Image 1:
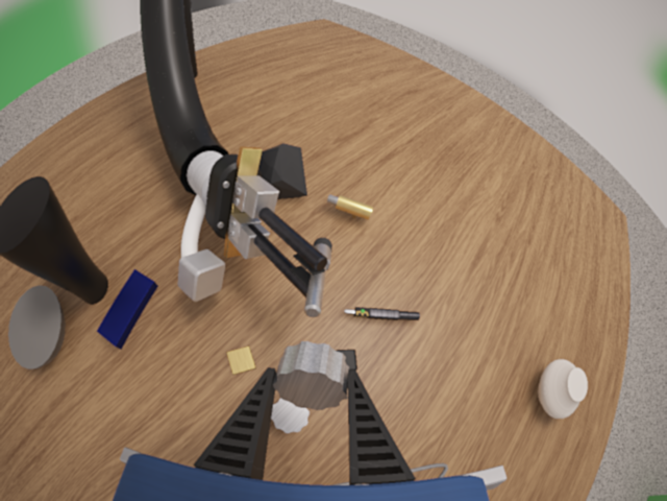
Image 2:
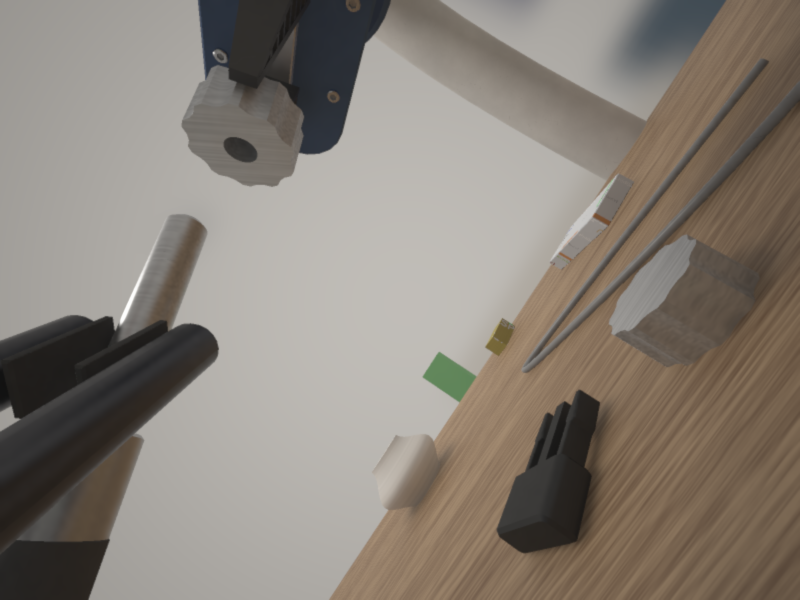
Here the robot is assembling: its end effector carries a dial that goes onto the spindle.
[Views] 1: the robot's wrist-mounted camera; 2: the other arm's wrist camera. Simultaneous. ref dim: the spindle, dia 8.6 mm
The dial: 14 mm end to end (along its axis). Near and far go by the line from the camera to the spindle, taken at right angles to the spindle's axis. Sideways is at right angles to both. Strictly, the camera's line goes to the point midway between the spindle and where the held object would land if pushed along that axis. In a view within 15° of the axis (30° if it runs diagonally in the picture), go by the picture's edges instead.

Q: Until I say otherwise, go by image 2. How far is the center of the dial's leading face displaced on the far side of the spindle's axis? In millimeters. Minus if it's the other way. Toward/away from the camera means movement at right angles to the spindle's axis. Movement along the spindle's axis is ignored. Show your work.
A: Image 2: leading end at (240, 150), spindle at (188, 222)
Image 1: leading end at (314, 364), spindle at (312, 312)
Let g be the gap along the axis, d the offset away from image 2's camera, and s the offset to the right in image 2
s ≈ 4.6 mm
In image 2 it looks 23.7 mm out along the axis: 0.84 g - 0.54 d + 0.01 s = 23.7
In image 1 it looks 4.1 mm across the axis (right is positive): 0.9 d + 0.43 s = 4.1
Solving: g = 29.7 mm, d = 2.4 mm
Final answer: +2.4
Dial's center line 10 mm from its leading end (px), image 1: (311, 383)
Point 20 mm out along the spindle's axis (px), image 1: (307, 342)
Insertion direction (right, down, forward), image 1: [0.02, -0.46, 0.89]
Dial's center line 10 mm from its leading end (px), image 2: (249, 124)
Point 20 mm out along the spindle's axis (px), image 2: (214, 160)
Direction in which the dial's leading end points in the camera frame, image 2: [-0.07, 0.90, -0.43]
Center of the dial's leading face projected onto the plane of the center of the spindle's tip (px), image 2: (208, 236)
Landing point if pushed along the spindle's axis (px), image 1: (319, 318)
